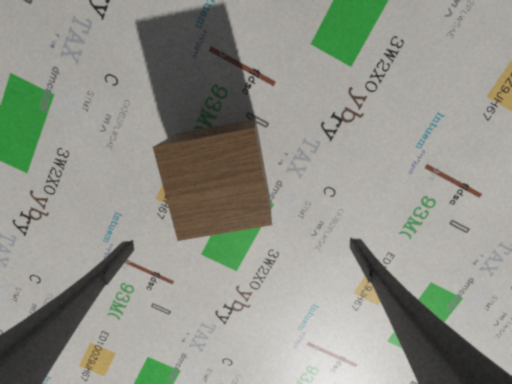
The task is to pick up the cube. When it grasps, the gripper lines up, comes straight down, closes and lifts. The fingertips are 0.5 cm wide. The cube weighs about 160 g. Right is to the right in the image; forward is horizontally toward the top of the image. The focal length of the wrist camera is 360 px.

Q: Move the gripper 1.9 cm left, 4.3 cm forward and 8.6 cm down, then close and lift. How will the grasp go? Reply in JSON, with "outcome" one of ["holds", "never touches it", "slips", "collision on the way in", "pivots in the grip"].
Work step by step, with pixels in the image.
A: Open fingertips: [143, 129] and [294, 127]
Their height above the table: 4.6 cm
Way in: clear.
The fingers overlap it by 1.8 cm from their tips.
They meet a corner or a slope.
That's too steep for friction to hold.
Answer: {"outcome": "slips"}
